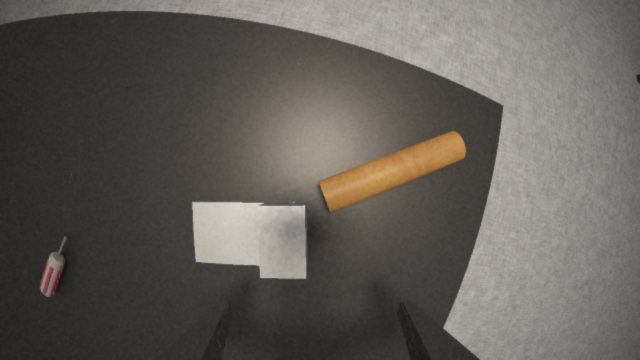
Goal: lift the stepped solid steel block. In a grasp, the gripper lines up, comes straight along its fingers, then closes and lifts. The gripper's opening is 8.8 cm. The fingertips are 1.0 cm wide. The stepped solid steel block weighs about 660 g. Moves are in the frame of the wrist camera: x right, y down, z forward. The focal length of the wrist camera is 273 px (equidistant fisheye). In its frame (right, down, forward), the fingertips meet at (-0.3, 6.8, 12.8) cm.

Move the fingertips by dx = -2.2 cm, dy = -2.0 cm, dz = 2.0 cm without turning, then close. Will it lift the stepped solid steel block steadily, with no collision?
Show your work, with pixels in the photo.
Open fingertips: (204, 260) and (354, 263)
Their height above the table: 5.0 cm
Way in: clear.
Between the pads: nothing. They close 0.9 cm short of it.
Answer: No.
